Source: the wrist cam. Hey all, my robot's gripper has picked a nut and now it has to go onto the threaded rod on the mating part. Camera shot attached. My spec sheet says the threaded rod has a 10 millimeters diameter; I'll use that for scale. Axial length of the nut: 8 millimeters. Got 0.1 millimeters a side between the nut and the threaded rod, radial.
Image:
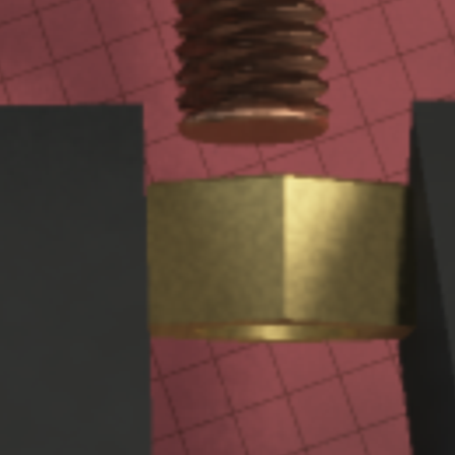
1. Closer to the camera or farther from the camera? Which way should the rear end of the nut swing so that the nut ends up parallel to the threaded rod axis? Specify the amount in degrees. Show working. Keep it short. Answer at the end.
Leading end at [276, 192]
10 mm back along its center line: [278, 357]
If it were straight, that would be at [281, 356]
The difference has a component of 0.5 px farther from the camera
At about 1.71 px/mm, that's 0.5 / 1.71 = 0.3 mm
Its rear end leans asin(0.3 / 10) = 2° that way, so its leading end points closer to the camera
Answer: 2° closer
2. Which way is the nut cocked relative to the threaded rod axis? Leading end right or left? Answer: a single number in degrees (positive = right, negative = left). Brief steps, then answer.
Leading end at [276, 192]
10 mm back along its center line: [278, 357]
If it were straight, that would be at [281, 356]
The difference has a component of 3.7 px left
At about 16.51 px/mm, that's 3.7 / 16.51 = 0.2 mm
Its rear end leans asin(0.2 / 10) = 1° that way, so its leading end points right
Answer: 1
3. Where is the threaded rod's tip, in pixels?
[253, 132]
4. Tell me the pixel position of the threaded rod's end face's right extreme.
[329, 131]
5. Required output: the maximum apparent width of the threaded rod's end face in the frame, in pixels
152
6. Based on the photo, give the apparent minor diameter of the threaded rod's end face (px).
27
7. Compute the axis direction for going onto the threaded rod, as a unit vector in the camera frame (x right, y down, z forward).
[-0.01, -0.95, 0.30]
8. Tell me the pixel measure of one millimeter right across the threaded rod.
15.9
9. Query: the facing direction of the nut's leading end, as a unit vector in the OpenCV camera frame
[0.01, -0.96, 0.27]
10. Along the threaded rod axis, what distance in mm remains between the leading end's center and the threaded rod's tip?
4.1 mm
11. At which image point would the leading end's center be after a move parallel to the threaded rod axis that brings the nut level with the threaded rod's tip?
[274, 126]
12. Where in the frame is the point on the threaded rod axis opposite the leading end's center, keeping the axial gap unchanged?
[255, 197]
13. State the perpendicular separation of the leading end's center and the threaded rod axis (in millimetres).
2.4
